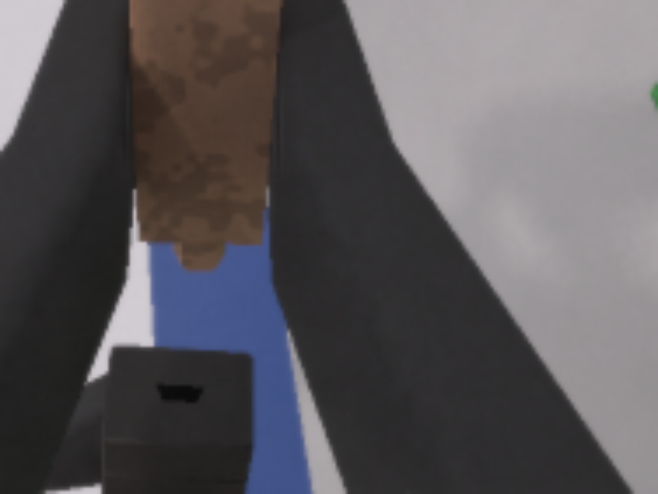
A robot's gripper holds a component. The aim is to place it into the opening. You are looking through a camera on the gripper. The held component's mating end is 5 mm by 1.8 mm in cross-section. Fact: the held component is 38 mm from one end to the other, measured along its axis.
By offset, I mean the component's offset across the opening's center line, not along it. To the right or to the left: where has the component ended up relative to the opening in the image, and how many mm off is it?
To the right, 1 mm
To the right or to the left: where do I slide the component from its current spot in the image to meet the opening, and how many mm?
To the left, 1 mm
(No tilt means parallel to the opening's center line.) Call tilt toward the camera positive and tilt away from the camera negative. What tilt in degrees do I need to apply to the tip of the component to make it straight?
-1.6°
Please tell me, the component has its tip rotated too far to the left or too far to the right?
Too far to the right.
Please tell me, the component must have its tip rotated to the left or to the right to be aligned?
To the left.
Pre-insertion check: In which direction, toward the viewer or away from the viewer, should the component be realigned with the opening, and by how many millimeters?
Away from the viewer, 1 mm
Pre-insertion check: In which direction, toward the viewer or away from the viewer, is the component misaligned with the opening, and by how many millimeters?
Toward the viewer, 1 mm
